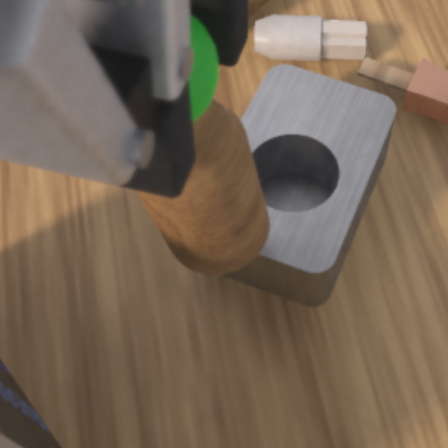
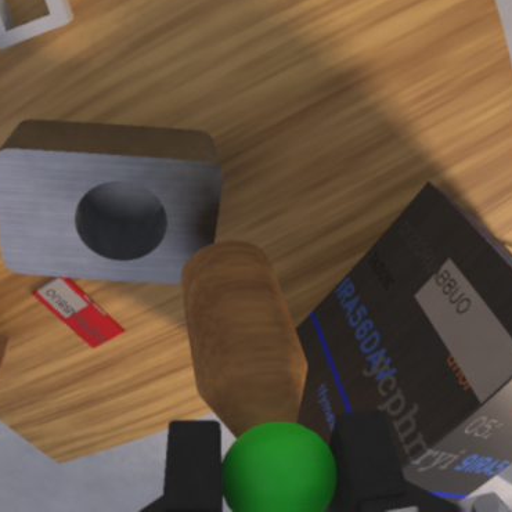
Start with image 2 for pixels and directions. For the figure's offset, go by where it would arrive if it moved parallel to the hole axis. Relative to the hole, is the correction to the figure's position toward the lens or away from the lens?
Toward the lens

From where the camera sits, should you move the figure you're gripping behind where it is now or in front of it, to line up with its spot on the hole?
In front

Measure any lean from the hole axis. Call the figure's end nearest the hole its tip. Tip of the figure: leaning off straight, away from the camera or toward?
Toward

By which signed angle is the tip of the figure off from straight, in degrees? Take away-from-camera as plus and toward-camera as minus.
-5°

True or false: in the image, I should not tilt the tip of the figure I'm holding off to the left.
True

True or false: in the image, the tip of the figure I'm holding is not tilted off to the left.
False

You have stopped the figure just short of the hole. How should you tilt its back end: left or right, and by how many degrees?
Left, 3°

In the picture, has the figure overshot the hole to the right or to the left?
It has overshot to the right.
